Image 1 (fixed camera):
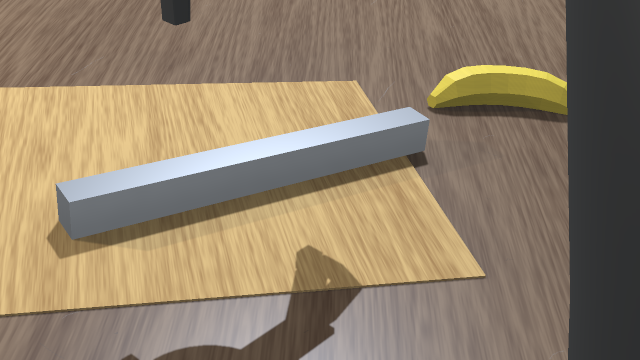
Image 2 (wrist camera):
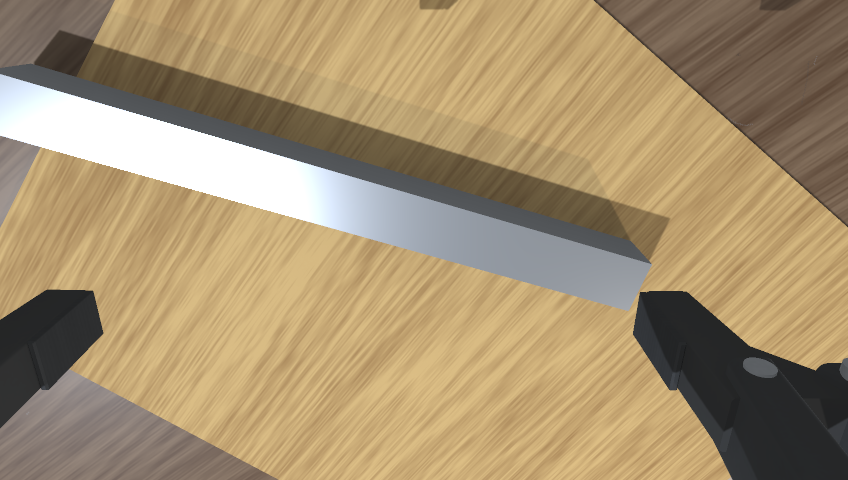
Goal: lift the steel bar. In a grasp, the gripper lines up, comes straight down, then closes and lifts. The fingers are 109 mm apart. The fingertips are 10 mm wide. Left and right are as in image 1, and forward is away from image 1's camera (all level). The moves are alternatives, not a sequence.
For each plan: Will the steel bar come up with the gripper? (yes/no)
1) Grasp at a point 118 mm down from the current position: no
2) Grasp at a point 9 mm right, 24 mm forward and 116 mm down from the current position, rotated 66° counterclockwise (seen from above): yes
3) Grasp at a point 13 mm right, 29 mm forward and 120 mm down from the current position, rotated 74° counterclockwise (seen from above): yes
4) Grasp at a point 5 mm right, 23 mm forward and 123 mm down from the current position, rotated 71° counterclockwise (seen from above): yes
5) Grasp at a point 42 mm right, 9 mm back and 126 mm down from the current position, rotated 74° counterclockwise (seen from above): no
